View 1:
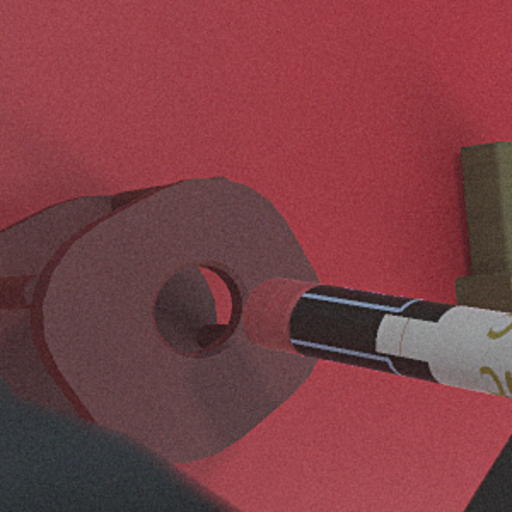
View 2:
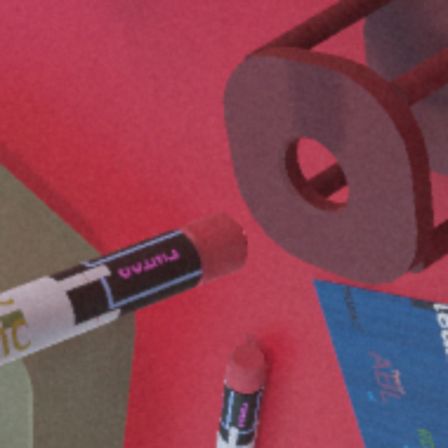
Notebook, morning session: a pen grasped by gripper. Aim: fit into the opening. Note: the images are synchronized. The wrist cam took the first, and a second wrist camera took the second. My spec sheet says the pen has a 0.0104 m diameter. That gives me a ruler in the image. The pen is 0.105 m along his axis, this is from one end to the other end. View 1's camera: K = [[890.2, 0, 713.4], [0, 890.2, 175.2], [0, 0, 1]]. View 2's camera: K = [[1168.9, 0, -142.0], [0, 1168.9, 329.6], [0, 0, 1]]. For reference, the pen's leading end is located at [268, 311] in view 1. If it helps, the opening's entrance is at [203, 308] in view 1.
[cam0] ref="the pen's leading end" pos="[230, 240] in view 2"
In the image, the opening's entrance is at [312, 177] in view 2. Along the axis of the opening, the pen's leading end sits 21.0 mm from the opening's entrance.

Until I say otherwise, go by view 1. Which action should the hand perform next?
Tilt the pen's rear end 8° up in the image and 7° closer to the camera, pivoting on its leading end. Move the pen 2.0 mm farther from the camera. Then slide it straight in.
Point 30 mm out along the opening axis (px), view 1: [318, 305]
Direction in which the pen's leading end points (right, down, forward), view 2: [0.89, -0.33, 0.32]
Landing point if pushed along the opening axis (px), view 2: [321, 182]
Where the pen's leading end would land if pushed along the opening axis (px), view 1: [190, 313]
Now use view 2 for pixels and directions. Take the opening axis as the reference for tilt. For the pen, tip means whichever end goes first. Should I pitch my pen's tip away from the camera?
No.
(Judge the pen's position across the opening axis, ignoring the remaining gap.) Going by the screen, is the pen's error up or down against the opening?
The error is down on the screen.
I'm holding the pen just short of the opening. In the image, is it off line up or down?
down
